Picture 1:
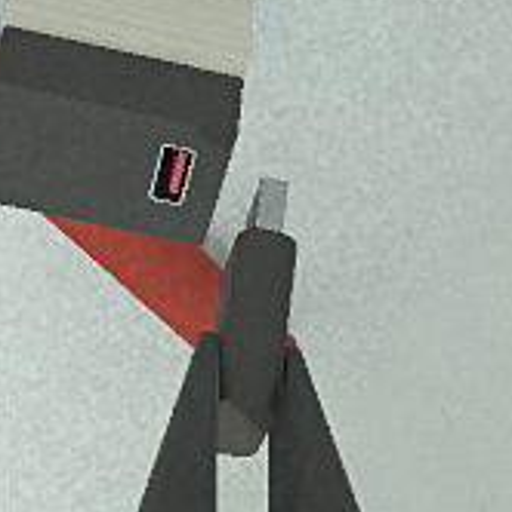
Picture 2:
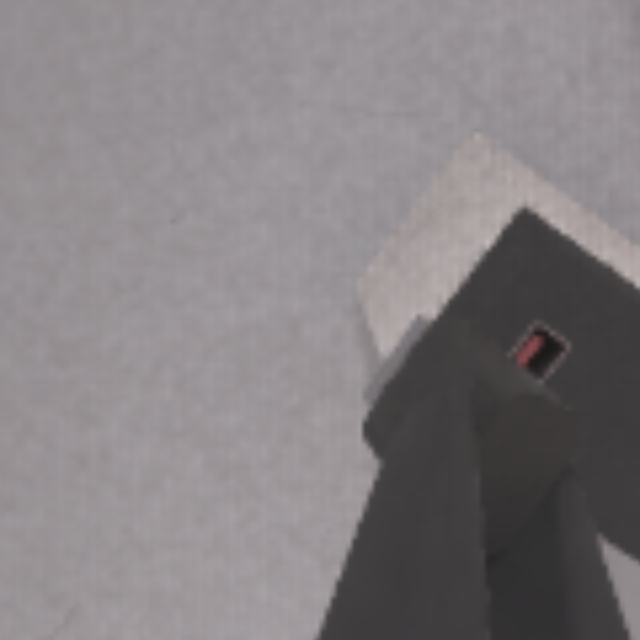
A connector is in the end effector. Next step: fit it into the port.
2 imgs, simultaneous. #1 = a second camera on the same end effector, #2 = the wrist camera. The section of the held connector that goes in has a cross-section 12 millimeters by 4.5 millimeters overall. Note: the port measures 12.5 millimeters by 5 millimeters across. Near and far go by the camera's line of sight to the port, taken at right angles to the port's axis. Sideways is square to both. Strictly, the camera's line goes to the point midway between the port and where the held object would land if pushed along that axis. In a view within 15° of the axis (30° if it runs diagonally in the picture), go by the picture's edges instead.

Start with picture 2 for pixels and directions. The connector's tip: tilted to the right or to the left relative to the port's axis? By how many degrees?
Left, 7.6 deg

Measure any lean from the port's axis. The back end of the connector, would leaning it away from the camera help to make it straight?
Yes

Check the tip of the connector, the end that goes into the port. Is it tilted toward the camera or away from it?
Away from it

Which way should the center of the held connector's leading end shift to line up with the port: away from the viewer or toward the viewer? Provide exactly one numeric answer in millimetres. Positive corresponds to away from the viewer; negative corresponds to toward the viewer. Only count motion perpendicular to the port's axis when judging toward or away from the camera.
11
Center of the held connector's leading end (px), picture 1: (267, 199)
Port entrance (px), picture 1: (172, 175)
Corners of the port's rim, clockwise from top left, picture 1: (164, 145), (194, 152), (179, 203), (151, 197)
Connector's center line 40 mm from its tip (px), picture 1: (237, 414)
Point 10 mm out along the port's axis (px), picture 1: (166, 217)
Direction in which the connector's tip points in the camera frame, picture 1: [0.12, -0.84, 0.53]
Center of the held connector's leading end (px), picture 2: (403, 364)
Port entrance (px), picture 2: (521, 374)
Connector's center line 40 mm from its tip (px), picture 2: (500, 467)
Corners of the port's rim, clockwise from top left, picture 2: (537, 324), (568, 345), (506, 423), (475, 403)
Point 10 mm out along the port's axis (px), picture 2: (538, 404)
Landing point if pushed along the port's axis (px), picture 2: (395, 344)
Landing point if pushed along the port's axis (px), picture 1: (269, 170)

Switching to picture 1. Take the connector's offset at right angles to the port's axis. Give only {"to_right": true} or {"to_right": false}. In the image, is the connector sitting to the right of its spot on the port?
{"to_right": true}

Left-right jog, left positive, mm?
16 mm
